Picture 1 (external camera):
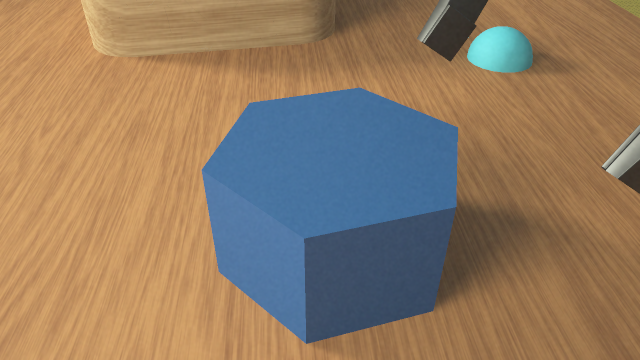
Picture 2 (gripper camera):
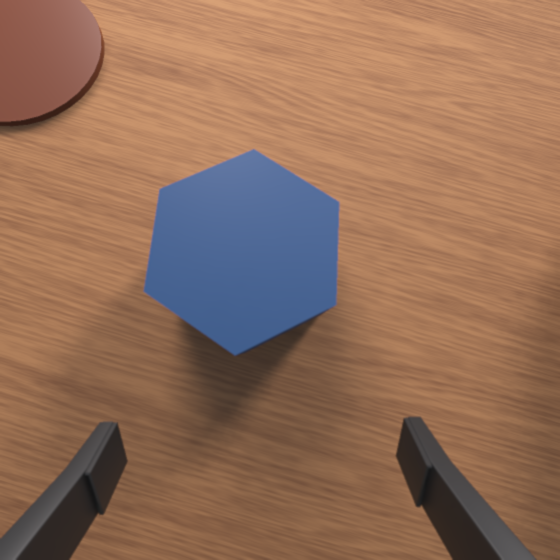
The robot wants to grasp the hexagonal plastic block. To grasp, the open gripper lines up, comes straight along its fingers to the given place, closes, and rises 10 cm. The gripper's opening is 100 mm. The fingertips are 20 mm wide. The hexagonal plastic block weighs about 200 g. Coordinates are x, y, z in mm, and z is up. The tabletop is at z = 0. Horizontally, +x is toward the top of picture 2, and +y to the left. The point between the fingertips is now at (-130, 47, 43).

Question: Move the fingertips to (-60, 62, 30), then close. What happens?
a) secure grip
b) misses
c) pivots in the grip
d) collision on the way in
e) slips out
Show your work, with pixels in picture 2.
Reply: Open fingertips: (117, 260) and (341, 259)
Their height above the table: 30 mm
Way in: clear.
The fingers overlap it by 25 mm from their tips.
Width at the pads: 76 mm
Once gripped, the pads press on it head-on.
Weight: about 200 g
Center of mass: (249, 259)
The pads can hold that.
Answer: a

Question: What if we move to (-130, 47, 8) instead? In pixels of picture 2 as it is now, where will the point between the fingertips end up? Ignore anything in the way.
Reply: (264, 417)

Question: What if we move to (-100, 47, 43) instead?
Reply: (263, 354)

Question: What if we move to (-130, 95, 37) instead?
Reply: (136, 435)
